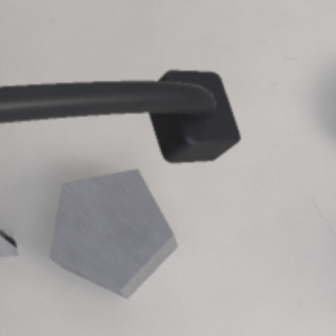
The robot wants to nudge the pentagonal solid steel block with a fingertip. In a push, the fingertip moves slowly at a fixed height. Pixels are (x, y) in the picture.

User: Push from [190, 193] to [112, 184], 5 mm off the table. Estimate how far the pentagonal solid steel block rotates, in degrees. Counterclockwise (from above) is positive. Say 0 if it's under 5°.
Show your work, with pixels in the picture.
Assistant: In the picture, it goes mostly left.
The center of mass is at [113, 233]. Projected to the push's height, it's at [116, 237].
The push's line passes above the center of mass.
Pushing left, above the center of mass, turns it counterclockwise.
Answer: 31
